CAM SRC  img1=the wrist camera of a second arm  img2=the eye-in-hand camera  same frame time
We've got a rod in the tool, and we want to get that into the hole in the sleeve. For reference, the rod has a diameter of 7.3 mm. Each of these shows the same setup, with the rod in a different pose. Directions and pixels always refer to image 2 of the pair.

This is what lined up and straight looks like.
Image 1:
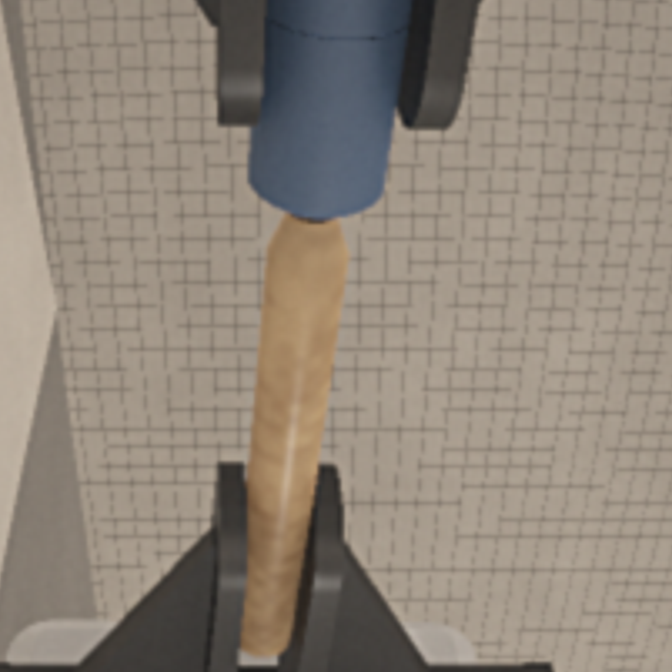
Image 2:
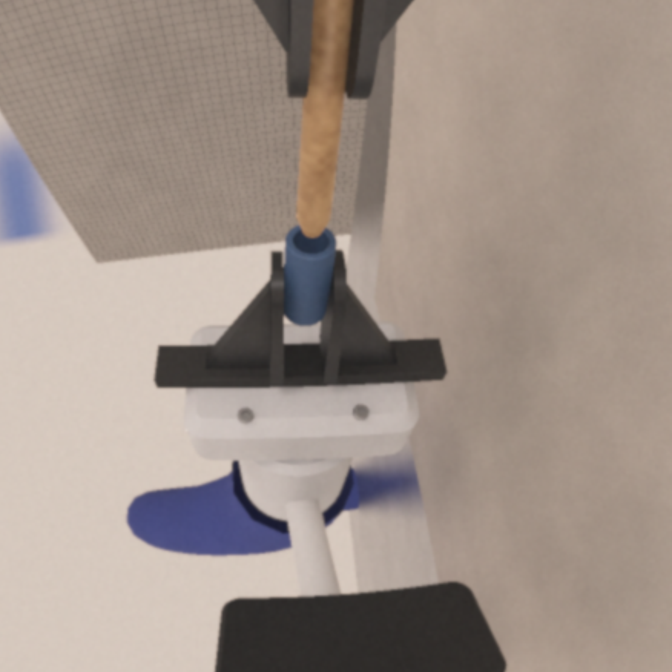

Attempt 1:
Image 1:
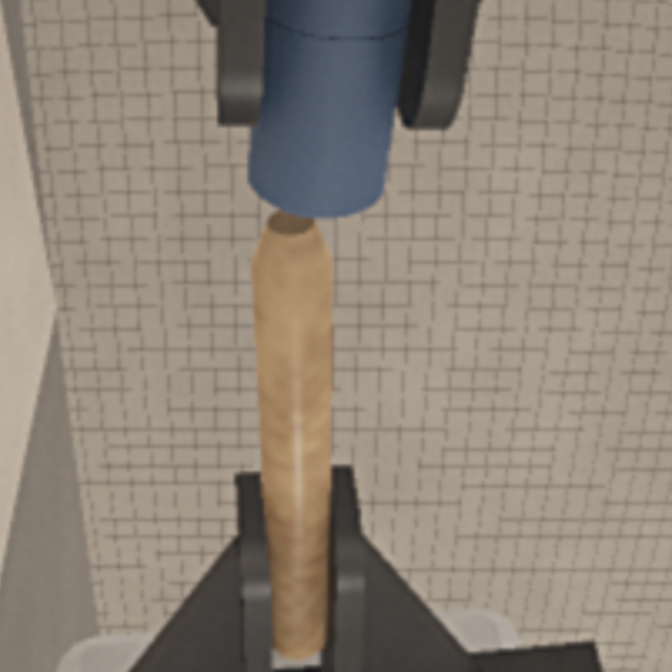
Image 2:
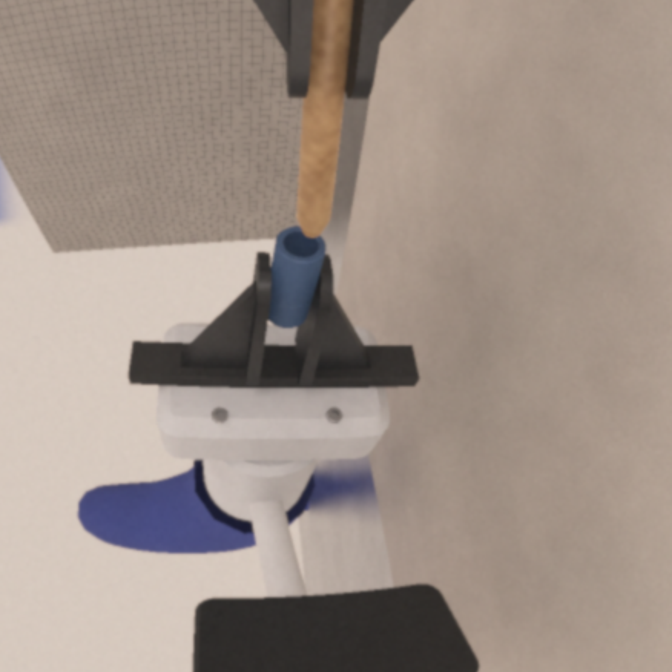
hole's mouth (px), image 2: (301, 243)
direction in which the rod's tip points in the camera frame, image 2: [0.01, 0.66, 0.75]

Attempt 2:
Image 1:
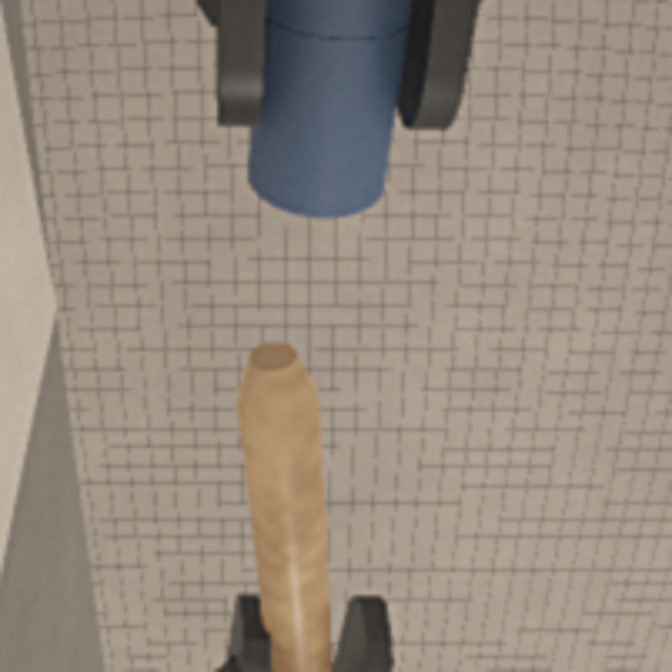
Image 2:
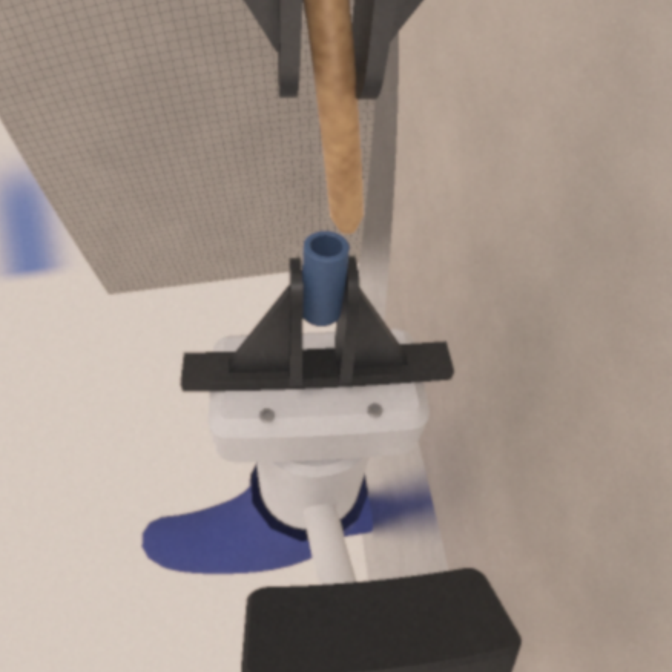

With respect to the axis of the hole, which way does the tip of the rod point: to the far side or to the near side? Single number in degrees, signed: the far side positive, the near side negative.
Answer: 6.1
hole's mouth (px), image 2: (326, 244)
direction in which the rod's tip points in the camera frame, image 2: [0.18, 0.64, 0.75]

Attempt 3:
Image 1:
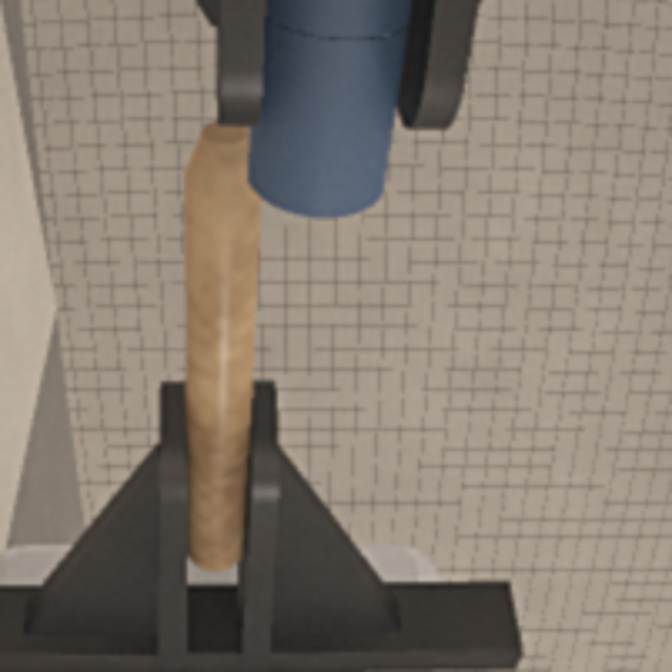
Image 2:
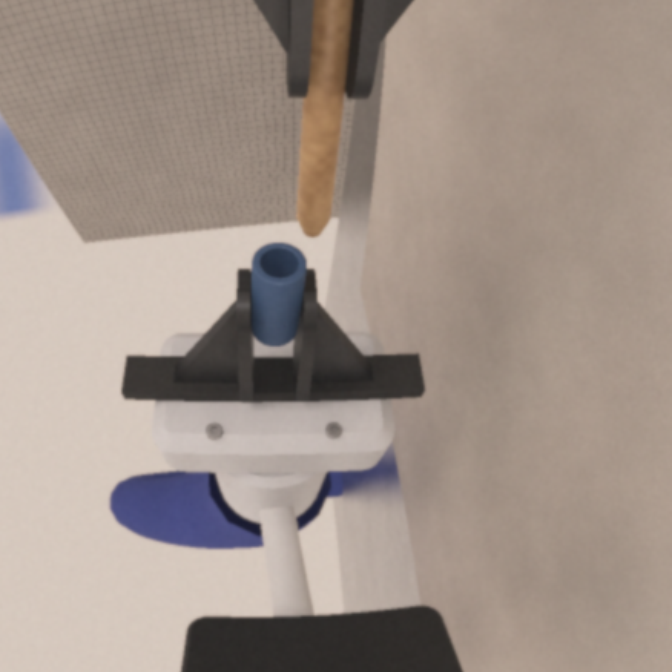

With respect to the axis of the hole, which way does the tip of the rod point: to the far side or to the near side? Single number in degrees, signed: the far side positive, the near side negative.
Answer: -2.4
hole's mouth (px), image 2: (279, 261)
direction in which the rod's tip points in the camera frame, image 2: [0.01, 0.66, 0.75]

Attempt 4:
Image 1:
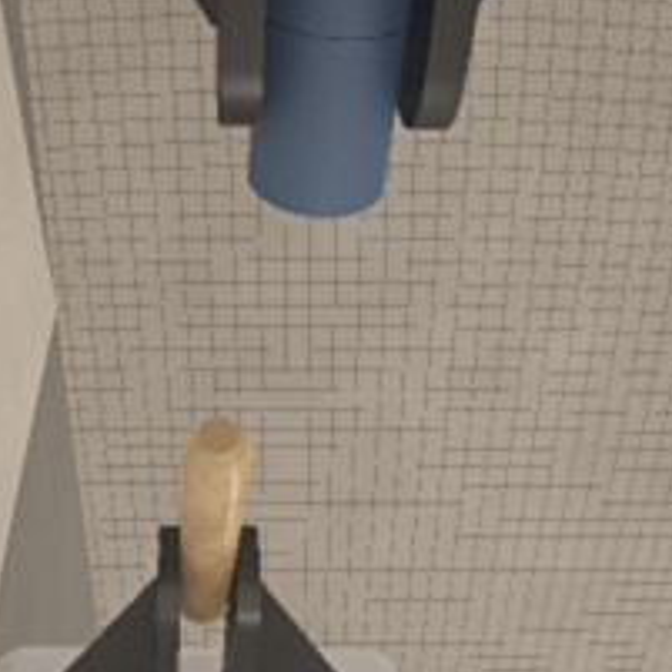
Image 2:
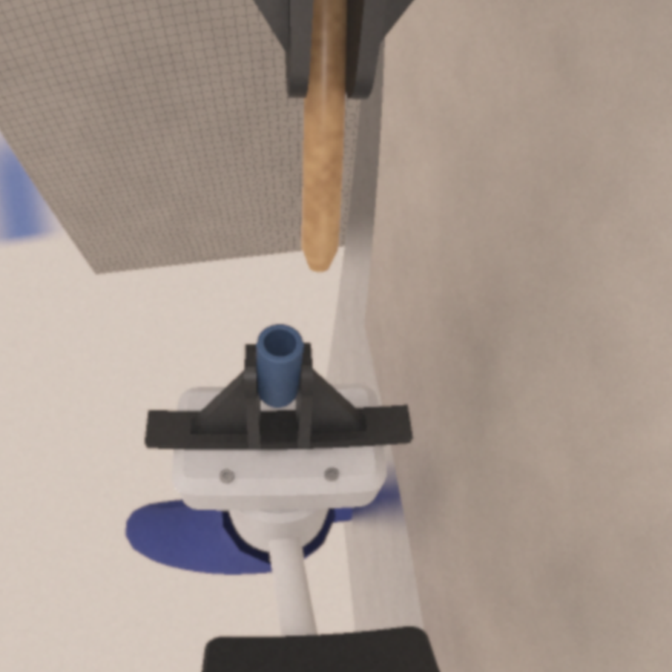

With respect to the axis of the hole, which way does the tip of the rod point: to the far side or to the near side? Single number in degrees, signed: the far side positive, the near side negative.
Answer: -20.6
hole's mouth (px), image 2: (280, 342)
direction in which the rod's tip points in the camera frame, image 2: [0.02, 0.89, 0.46]
